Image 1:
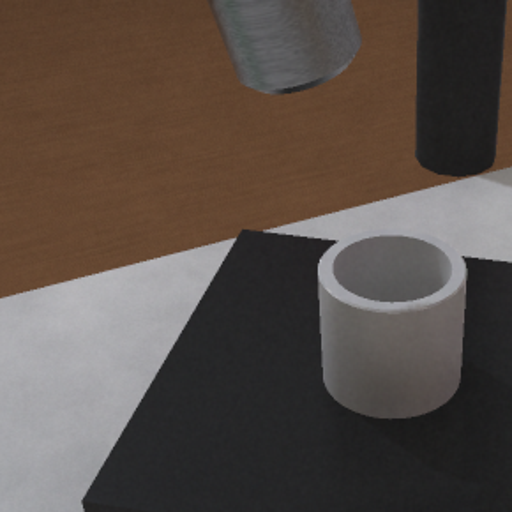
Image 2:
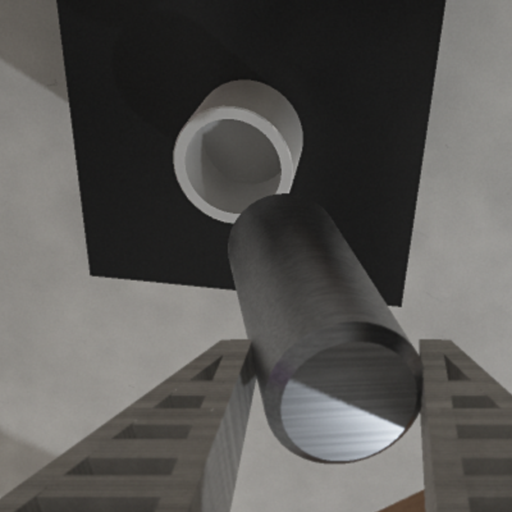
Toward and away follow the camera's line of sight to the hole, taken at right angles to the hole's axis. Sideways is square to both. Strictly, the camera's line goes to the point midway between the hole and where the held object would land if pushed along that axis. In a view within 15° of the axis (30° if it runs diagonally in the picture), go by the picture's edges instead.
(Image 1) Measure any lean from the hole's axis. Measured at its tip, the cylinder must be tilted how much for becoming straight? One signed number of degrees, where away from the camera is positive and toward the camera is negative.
-1.9°
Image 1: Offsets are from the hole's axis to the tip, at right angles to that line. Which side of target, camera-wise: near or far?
Far.
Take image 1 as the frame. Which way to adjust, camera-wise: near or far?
Near.
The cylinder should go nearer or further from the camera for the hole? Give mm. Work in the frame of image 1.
Nearer, 6 mm.
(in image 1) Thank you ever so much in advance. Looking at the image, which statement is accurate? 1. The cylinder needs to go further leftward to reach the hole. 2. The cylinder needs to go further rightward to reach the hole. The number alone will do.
2
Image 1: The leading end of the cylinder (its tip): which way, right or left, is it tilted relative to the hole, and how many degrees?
Right, 15.2°
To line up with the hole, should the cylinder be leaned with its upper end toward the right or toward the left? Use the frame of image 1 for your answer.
Its upper end should be leaned toward the right.
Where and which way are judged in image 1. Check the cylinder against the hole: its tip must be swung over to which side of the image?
Left
